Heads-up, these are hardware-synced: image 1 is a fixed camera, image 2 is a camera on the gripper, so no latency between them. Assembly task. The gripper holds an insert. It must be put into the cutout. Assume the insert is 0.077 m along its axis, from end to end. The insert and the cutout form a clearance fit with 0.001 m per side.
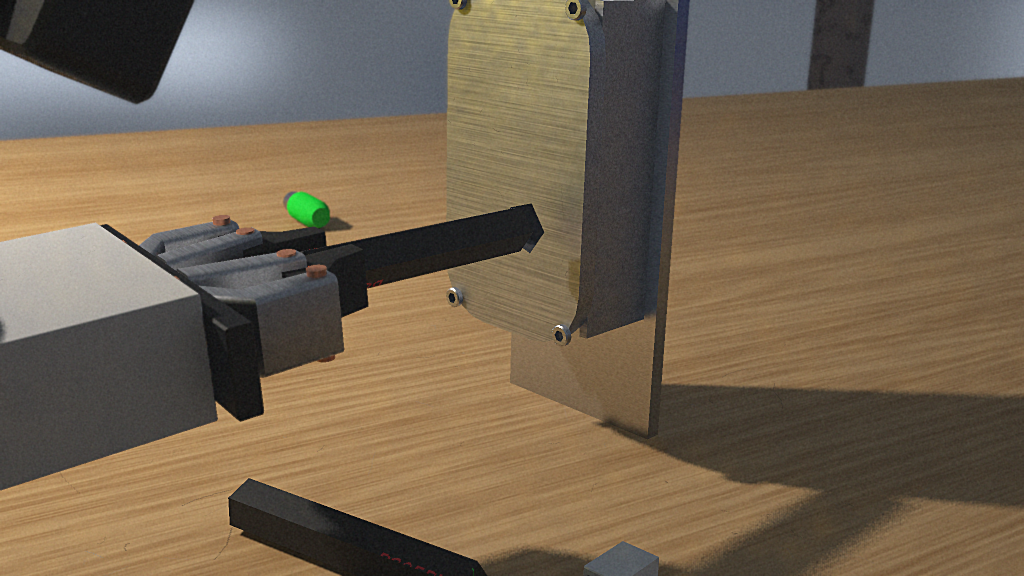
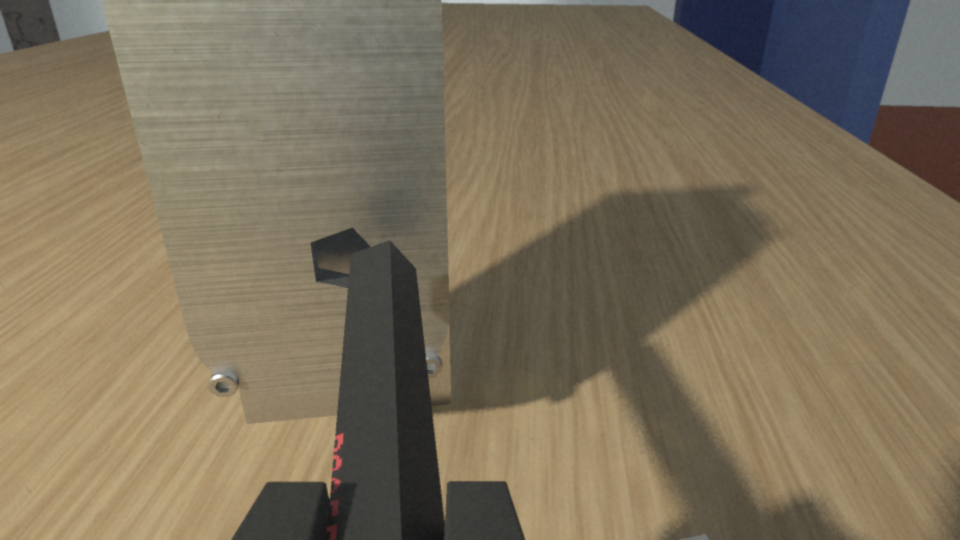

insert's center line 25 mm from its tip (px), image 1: (453, 241)
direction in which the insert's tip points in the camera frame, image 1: [0.71, -0.19, 0.68]
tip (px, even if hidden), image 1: (516, 227)
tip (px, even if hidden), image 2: (381, 269)
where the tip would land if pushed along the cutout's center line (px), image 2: (381, 244)
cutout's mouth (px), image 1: (524, 226)
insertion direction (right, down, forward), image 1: [0.71, -0.19, 0.68]
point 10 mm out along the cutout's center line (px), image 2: (341, 281)
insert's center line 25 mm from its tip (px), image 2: (381, 337)
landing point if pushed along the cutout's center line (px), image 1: (545, 221)
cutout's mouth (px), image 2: (344, 260)
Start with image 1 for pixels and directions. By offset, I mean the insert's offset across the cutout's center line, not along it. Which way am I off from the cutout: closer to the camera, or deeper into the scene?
Closer to the camera.
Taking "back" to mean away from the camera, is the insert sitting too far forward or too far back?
too far forward
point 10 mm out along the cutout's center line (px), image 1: (501, 232)
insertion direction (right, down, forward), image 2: [-0.15, -0.46, 0.88]
